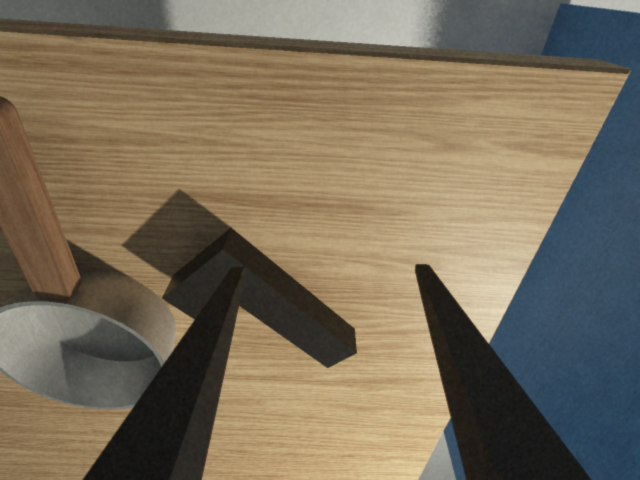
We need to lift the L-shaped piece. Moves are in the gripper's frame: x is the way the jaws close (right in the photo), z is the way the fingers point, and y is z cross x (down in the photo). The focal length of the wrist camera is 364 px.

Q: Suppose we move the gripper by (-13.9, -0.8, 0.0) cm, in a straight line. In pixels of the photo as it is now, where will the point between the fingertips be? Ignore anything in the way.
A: (36, 259)

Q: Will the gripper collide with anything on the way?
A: No

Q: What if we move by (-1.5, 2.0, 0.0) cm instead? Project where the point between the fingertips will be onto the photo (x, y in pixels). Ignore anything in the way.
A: (299, 297)

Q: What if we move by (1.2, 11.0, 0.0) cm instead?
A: (349, 395)

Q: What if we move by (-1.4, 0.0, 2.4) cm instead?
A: (302, 239)

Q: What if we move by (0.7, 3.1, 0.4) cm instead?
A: (343, 307)

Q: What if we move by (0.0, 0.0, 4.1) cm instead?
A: (328, 220)

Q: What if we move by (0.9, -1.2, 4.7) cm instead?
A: (344, 197)

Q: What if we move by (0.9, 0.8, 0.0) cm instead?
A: (347, 279)
